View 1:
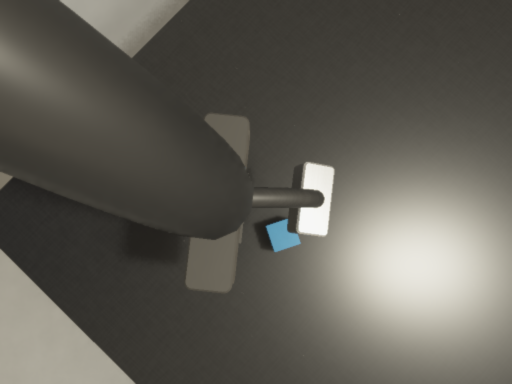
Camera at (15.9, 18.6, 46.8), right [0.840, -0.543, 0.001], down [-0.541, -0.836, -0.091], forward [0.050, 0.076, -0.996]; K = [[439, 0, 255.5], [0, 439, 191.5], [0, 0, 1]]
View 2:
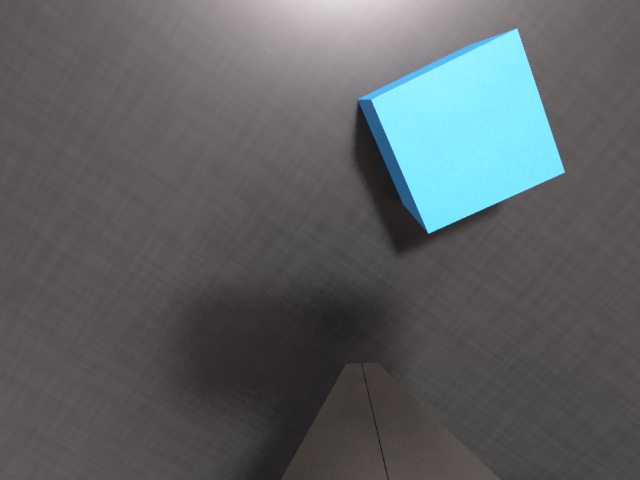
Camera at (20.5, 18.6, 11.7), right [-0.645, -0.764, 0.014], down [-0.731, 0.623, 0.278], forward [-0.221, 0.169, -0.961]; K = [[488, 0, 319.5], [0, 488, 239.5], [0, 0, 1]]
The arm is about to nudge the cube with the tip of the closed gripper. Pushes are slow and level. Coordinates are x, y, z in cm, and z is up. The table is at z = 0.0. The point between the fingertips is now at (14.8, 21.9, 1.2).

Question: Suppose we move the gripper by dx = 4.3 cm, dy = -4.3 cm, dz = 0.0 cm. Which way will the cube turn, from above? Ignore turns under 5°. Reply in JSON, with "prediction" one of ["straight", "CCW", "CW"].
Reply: {"prediction": "CW"}

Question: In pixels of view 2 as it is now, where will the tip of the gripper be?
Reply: (391, 118)

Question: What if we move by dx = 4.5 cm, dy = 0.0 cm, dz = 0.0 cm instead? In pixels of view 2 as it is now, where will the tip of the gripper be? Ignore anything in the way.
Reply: (234, 237)

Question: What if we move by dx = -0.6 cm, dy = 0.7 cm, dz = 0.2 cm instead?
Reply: (353, 409)
